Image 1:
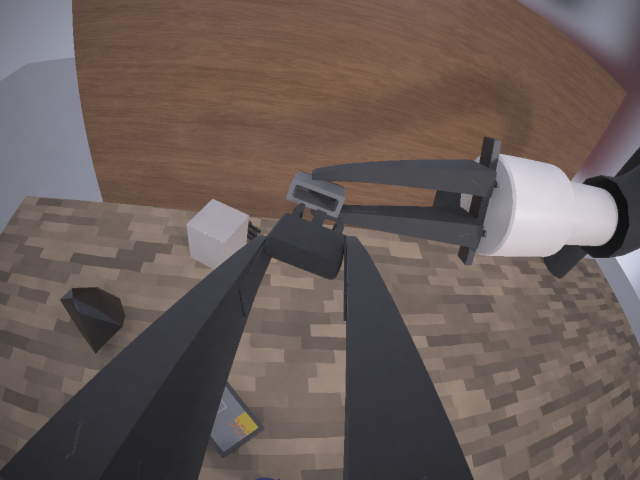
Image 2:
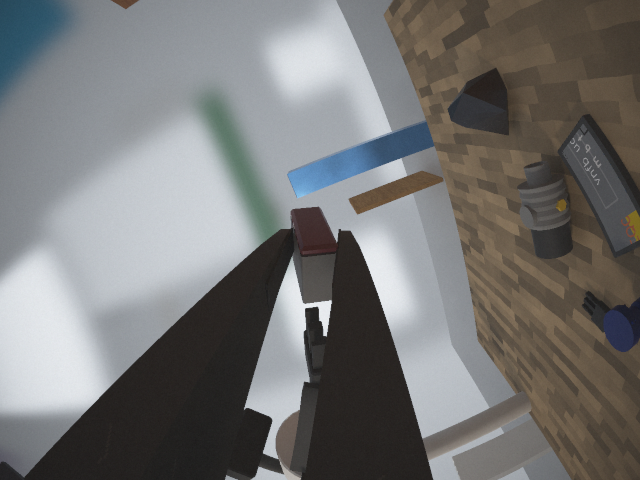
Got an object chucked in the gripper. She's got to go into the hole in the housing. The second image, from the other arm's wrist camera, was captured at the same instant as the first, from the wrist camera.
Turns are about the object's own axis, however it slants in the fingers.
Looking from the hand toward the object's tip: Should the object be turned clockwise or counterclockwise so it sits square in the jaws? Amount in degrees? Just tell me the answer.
20° counterclockwise
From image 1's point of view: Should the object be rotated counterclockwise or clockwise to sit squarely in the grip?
counterclockwise
